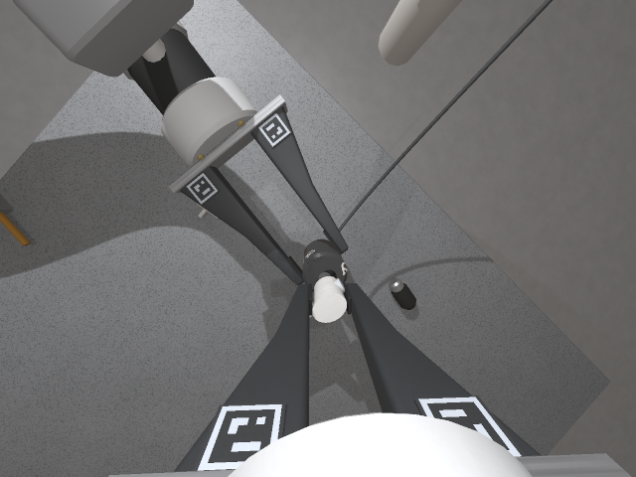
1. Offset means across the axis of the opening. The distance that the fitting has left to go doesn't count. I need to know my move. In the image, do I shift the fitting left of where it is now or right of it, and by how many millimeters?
Right of it, 3 mm
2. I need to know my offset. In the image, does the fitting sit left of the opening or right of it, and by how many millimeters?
Left of it, 3 mm
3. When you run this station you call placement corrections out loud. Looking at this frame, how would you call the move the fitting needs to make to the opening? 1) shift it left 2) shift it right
2
